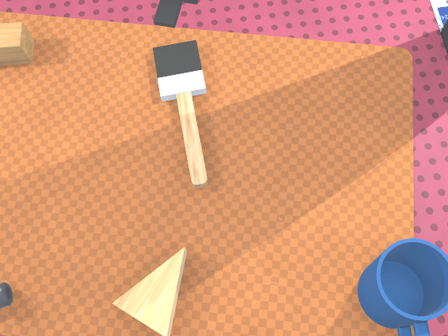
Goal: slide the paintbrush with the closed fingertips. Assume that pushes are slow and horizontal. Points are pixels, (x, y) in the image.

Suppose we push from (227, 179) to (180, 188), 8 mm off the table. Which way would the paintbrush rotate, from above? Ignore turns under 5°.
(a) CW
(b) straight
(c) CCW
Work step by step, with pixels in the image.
In the image, it goes mostly left.
The center of mass is at (184, 95).
The push's line passes below the center of mass.
Pushing left, below the center of mass, turns it clockwise.
Answer: a
